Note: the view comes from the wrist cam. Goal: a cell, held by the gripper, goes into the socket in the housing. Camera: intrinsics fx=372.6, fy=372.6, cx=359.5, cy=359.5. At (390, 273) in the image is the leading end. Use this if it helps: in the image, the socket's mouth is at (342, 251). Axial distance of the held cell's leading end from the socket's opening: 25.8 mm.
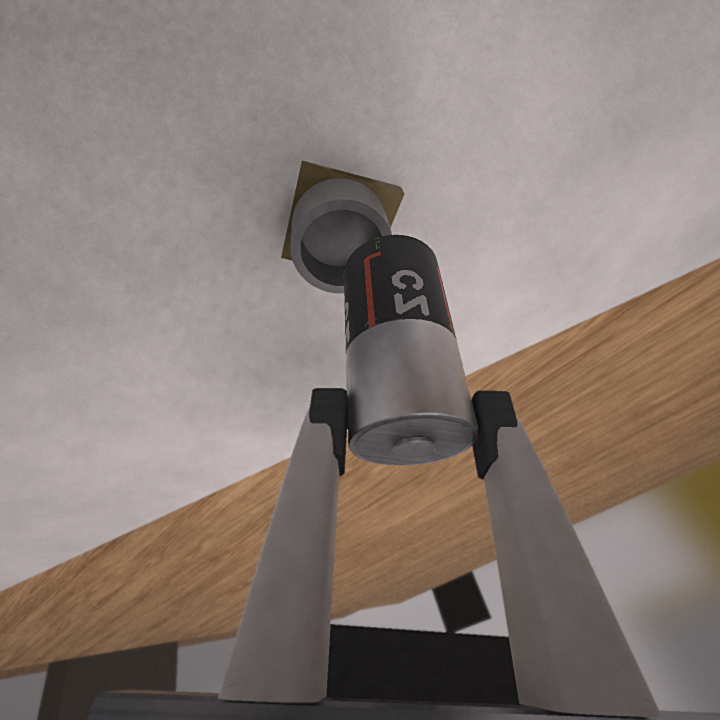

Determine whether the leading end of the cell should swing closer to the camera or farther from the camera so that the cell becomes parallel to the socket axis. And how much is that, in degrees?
9° farther
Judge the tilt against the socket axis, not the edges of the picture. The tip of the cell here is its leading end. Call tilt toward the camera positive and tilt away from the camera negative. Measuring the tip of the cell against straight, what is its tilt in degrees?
+9°
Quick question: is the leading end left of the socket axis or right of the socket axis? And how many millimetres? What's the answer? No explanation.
13.0 mm right
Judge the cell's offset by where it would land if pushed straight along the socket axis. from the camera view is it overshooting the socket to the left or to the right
to the right
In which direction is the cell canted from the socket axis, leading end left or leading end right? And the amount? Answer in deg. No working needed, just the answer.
4° right
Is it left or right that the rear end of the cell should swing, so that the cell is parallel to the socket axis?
right
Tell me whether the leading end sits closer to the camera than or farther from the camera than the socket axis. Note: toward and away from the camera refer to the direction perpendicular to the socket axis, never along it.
closer
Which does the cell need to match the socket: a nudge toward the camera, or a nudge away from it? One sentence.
It needs a nudge away from the camera.
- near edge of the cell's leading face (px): (385, 234)
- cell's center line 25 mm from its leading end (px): (400, 345)
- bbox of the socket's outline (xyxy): [300, 210, 383, 285]
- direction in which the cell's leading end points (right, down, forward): [-0.04, -0.82, 0.57]
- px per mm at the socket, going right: 3.0
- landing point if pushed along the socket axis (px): (378, 229)
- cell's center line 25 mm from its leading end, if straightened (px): (406, 333)
